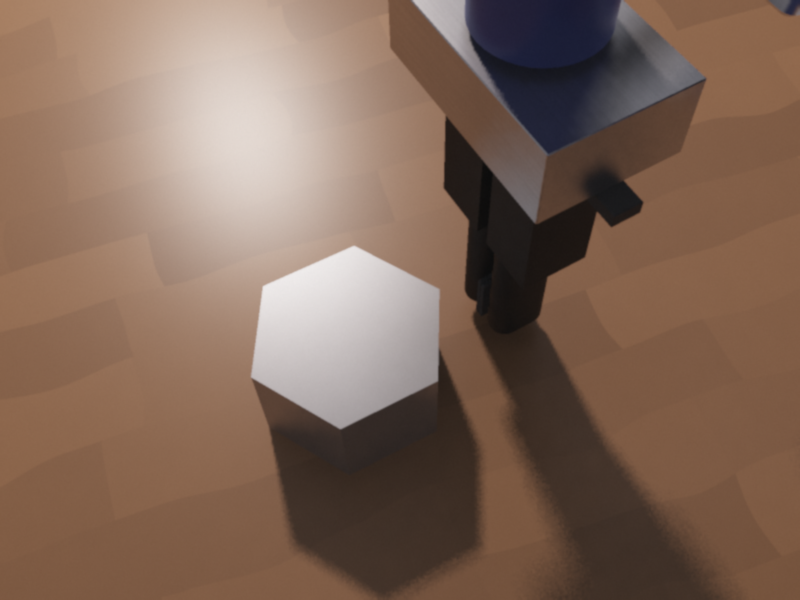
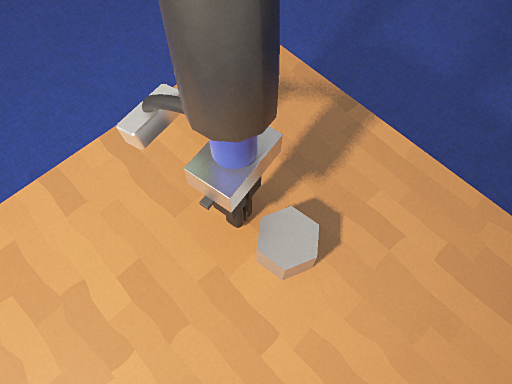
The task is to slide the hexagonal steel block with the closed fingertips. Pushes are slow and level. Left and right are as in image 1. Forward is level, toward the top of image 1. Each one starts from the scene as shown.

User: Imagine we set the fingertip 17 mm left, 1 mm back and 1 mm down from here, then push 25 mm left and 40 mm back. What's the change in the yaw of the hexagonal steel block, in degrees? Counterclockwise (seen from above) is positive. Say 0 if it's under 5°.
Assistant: -32

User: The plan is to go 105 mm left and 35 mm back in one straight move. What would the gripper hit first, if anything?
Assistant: The hexagonal steel block

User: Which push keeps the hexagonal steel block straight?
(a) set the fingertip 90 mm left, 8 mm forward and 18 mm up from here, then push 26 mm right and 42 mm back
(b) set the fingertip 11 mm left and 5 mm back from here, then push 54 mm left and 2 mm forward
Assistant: (a)
